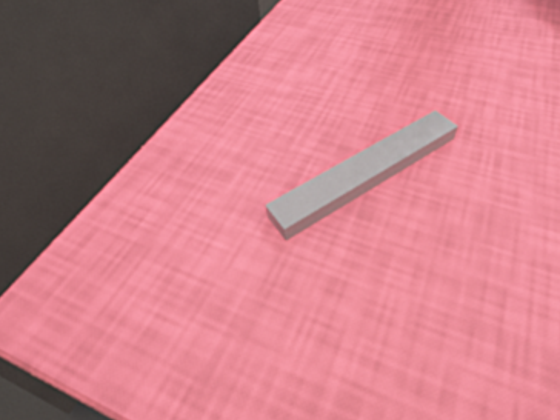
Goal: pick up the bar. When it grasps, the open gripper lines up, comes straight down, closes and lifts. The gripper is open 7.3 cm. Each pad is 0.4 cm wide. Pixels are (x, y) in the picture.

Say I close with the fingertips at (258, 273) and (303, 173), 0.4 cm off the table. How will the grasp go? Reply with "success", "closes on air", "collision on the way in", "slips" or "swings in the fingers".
slips
